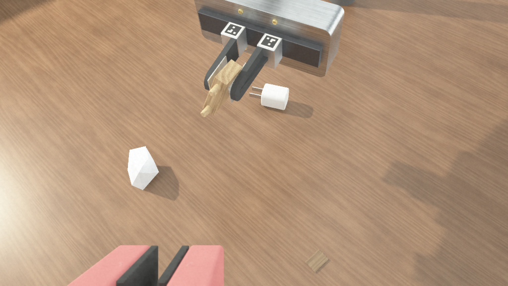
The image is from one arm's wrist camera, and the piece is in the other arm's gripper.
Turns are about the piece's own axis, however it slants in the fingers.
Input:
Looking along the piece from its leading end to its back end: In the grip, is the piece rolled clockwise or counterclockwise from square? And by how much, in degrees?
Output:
clockwise, 19.9°

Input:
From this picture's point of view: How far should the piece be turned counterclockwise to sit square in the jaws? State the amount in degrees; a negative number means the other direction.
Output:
19.9

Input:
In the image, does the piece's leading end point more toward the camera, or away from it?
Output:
toward

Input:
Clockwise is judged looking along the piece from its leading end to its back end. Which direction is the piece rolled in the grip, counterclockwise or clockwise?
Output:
clockwise

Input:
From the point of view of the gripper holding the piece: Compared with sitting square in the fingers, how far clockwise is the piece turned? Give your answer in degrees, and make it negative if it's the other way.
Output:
-19.9
